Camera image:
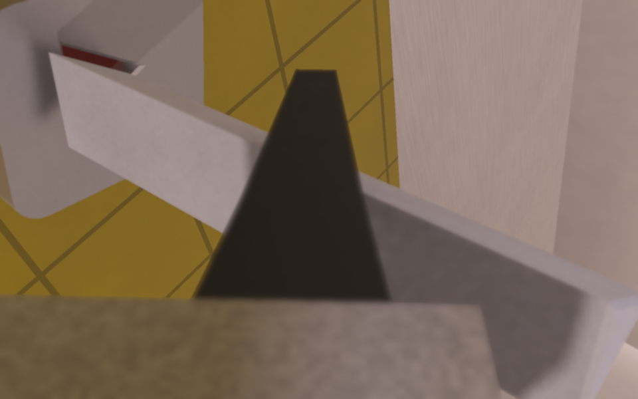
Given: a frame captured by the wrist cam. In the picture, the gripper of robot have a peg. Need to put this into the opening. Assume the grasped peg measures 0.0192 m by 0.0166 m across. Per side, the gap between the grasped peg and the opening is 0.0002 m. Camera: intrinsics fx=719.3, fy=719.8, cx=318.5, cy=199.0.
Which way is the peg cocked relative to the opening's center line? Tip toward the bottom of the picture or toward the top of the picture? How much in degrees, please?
4° down

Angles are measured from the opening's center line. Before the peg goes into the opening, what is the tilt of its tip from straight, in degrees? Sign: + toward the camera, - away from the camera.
-5°

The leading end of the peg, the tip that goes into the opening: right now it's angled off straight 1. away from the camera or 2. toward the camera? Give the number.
1

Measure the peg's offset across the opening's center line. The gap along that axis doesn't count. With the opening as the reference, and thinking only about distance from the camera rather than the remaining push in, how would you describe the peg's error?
Closer to the camera than the target

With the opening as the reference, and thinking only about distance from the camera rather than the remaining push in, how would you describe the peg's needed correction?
Further from the camera
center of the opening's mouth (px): x=94, y=83
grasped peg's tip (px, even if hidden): x=82, y=90
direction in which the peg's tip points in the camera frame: [-0.76, -0.36, 0.55]
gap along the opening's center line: 3.5 mm
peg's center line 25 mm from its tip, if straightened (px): x=168, y=144
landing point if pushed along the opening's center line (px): x=71, y=84
